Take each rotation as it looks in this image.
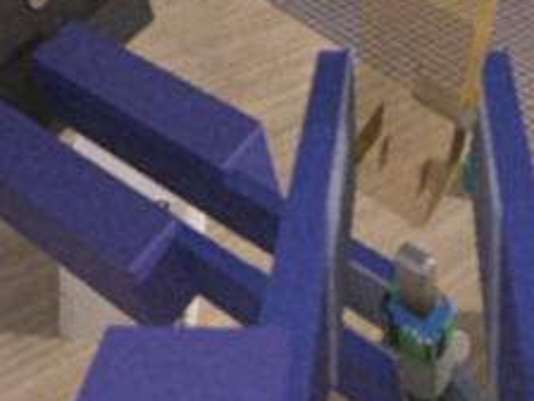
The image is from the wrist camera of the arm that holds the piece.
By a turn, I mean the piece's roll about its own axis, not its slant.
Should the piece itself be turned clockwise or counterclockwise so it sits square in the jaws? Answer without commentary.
Counterclockwise
